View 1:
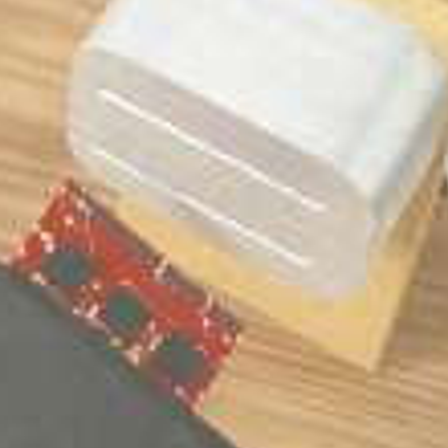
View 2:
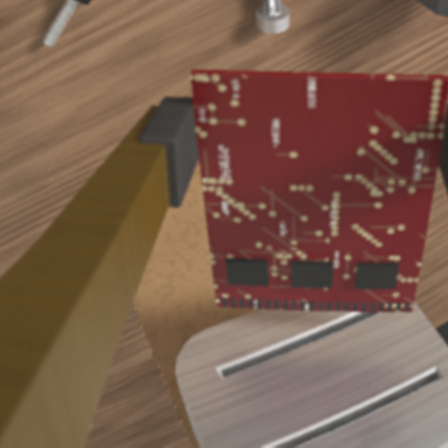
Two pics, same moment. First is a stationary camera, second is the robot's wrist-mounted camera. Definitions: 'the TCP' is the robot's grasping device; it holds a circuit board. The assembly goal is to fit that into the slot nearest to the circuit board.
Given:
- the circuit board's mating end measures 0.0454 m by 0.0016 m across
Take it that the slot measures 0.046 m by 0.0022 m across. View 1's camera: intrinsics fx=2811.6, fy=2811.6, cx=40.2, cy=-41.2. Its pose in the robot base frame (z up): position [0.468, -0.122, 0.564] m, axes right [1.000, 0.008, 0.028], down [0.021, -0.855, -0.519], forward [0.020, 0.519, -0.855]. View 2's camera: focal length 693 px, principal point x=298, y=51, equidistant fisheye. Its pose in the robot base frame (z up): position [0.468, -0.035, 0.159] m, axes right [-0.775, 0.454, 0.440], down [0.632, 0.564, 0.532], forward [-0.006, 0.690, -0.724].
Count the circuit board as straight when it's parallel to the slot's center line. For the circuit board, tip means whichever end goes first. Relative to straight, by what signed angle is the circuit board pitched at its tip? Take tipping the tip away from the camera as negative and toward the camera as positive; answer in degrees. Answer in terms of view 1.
+5.3°
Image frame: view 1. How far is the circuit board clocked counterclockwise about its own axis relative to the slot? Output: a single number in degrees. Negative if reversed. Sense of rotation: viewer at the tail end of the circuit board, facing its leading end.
-28.4
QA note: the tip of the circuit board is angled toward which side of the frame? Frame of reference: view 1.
Right
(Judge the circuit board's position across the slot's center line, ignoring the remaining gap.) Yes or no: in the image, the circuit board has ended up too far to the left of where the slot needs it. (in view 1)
Yes
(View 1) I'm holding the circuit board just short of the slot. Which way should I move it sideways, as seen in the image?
Right.
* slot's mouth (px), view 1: x=199, y=204
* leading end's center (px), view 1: x=158, y=253
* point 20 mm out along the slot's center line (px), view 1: x=147, y=285
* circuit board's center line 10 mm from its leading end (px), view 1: x=130, y=295
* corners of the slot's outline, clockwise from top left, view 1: x=95, y=145, x=305, y=258, x=304, y=263, x=94, y=150
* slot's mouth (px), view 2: x=307, y=338
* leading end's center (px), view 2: x=314, y=309
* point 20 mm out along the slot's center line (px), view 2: x=308, y=294
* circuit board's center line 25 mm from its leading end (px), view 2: x=316, y=236
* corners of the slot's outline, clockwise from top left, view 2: x=219, y=368, x=386, y=300, x=390, y=306, x=223, y=376
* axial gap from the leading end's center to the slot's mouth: 13 mm
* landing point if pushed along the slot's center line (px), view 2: x=313, y=336
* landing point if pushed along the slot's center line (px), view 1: x=192, y=199
